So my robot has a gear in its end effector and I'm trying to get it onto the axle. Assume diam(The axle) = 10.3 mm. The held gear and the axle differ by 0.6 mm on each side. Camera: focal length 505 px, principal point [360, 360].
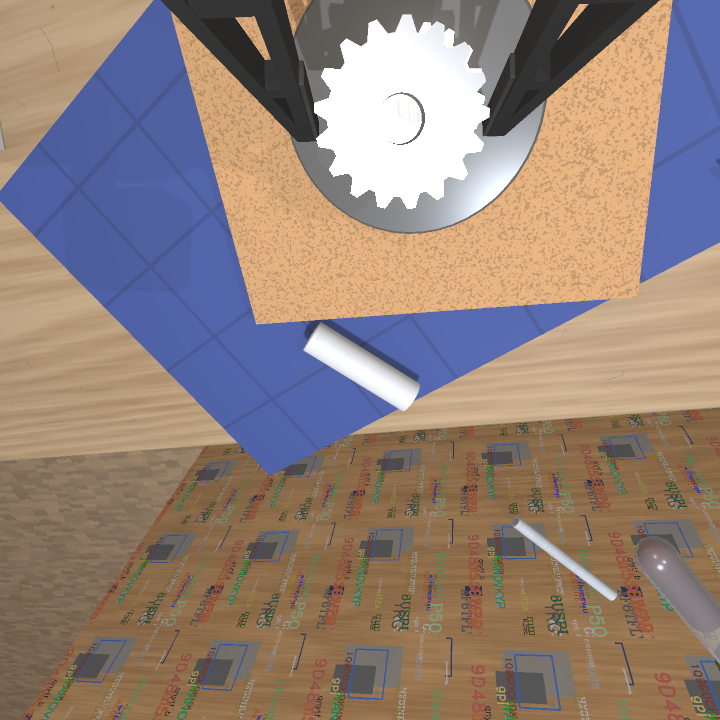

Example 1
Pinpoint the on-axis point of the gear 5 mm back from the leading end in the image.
[400, 119]

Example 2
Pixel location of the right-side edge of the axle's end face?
[430, 104]

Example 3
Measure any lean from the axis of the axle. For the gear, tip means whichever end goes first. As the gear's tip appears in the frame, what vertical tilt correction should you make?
Tip tilted up

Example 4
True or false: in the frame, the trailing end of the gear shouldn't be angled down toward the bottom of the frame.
False

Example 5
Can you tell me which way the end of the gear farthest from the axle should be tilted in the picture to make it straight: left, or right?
Left

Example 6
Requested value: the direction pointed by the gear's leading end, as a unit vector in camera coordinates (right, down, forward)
[0.03, -0.42, 0.91]

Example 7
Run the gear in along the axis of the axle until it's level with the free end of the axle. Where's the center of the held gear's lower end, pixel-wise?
[405, 113]

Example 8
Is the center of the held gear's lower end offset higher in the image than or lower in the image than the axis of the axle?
lower

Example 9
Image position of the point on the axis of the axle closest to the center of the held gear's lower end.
[407, 108]

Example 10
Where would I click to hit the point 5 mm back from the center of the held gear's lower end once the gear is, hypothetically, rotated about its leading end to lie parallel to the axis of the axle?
[397, 121]

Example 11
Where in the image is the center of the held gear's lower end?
[399, 119]

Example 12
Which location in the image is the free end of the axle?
[412, 104]

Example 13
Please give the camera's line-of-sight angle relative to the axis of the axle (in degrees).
5

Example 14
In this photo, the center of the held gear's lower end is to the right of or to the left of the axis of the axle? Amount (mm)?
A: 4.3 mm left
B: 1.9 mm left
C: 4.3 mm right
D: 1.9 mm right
B

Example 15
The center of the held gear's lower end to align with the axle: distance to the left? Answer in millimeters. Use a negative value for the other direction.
-1.9
